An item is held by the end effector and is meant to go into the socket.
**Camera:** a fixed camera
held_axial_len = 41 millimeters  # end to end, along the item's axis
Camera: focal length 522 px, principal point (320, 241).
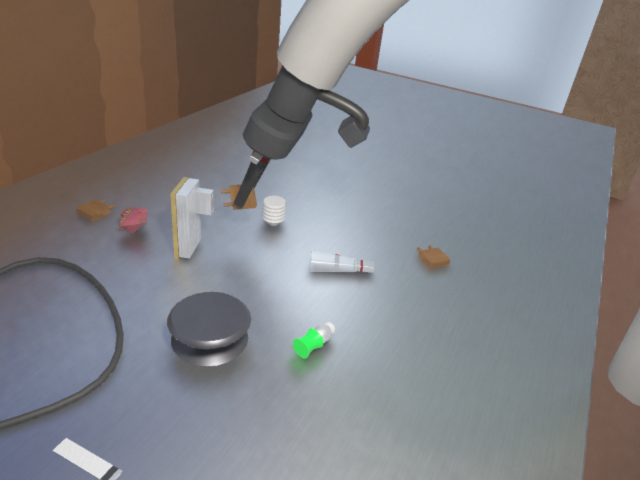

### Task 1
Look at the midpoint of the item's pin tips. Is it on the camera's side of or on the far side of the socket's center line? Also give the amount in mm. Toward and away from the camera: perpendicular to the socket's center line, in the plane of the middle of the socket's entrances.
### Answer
Hard to tell from this view: probably between 20.0 mm to the far side and 40.0 mm to the far side. A closer look or another angle would help.
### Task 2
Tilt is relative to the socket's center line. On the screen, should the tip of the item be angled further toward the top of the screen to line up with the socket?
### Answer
Yes
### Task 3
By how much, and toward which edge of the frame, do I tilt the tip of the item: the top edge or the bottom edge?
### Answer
13.0° toward the top edge
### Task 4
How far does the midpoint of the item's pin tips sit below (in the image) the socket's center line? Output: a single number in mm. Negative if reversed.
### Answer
-7.2
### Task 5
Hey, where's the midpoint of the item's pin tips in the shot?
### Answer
(222, 198)
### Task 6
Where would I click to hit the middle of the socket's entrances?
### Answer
(212, 202)
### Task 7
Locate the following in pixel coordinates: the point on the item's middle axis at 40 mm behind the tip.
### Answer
(253, 195)
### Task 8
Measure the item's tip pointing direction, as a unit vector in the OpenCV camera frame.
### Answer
[-1.00, 0.07, 0.06]
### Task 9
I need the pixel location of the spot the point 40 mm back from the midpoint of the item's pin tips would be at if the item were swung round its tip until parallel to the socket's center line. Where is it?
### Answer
(253, 203)
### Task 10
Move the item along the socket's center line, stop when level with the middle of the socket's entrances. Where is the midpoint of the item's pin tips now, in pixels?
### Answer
(220, 198)
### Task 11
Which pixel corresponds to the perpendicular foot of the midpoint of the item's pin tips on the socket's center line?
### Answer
(215, 203)
